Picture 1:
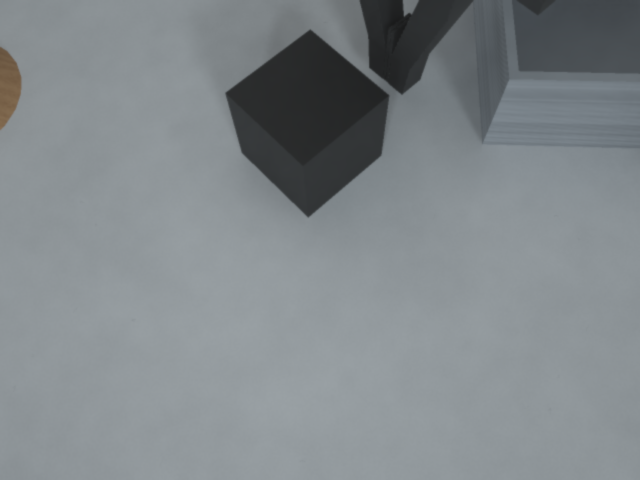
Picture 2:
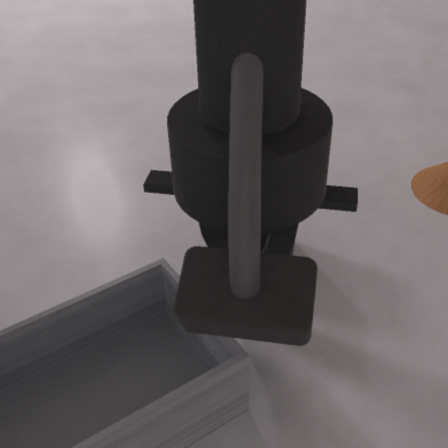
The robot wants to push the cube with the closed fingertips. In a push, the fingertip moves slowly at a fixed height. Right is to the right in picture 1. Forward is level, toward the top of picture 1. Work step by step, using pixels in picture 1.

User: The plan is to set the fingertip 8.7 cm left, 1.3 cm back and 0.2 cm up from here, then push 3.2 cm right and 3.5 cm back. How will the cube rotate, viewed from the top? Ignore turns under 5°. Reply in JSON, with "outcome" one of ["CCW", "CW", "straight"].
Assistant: Center of mass: (309, 126)
Path: (211, 96) to (277, 159)
Looking along the push, its line passes 1.7 cm right of the center of mass.
Pushing on the right turns it counterclockwise.
Answer: {"outcome": "CCW"}
